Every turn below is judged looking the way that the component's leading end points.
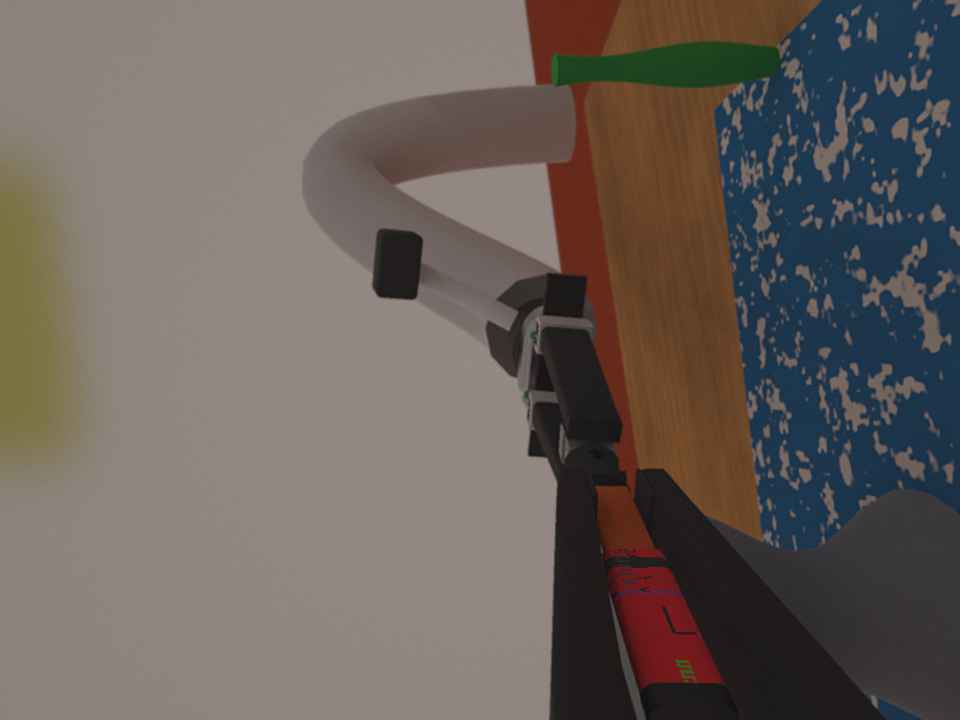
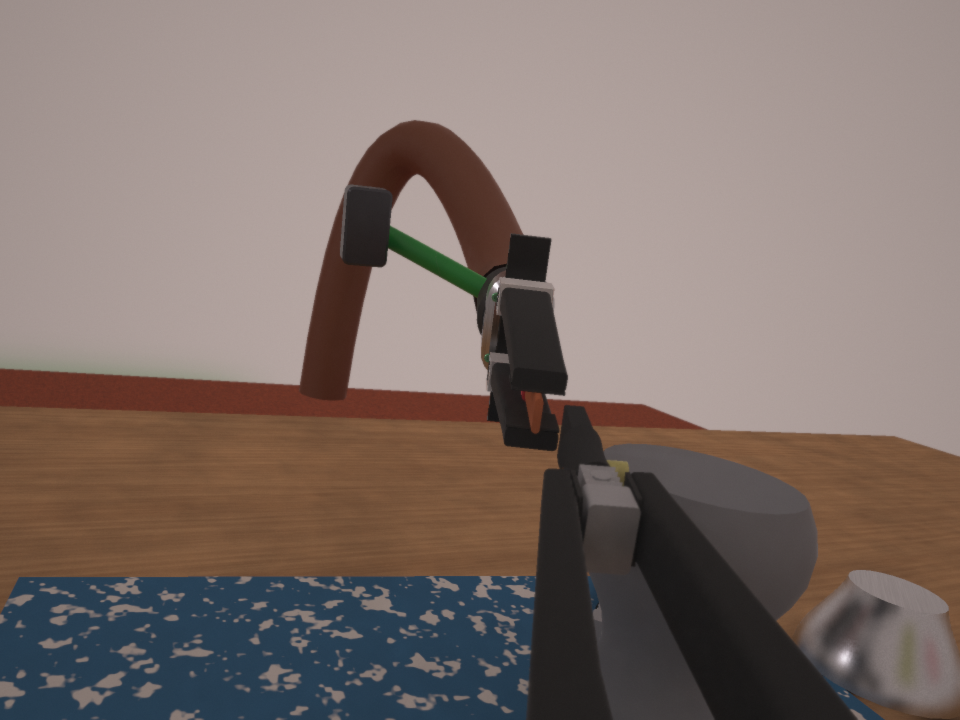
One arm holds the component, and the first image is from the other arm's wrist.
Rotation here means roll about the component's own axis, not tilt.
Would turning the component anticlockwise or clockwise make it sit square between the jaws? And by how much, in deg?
3° anticlockwise

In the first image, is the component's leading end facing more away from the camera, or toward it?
toward

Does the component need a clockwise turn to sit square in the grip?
no
